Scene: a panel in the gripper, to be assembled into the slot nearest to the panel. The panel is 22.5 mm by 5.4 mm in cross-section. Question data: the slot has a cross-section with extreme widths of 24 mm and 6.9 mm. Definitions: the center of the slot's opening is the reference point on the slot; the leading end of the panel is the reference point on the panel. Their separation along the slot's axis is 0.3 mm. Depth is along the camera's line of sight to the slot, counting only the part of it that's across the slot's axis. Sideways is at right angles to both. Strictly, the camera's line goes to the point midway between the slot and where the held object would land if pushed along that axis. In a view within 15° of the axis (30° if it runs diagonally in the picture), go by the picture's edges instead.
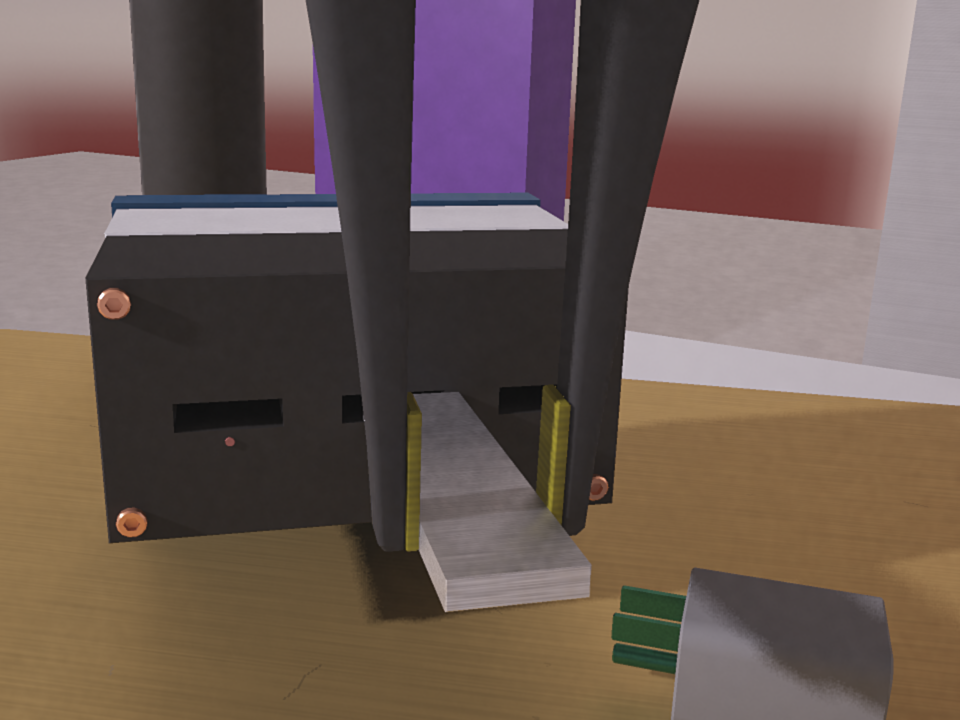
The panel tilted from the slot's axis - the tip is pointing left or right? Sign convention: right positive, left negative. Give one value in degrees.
-1
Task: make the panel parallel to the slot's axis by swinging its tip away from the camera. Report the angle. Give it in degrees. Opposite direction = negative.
-3
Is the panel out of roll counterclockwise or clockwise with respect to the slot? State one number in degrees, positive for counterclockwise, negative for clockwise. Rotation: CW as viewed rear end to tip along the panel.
0
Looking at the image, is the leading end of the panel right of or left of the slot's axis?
Right
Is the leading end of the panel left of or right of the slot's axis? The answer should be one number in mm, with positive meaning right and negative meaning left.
4
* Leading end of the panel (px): [411, 405]
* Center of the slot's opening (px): [393, 406]
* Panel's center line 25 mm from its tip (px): [431, 439]
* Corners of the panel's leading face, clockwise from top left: [363, 396], [458, 391], [458, 413], [363, 418]
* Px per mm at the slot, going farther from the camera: 4.0
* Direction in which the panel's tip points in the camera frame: [-0.23, -0.25, 0.94]
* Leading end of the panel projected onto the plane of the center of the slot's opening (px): [410, 404]
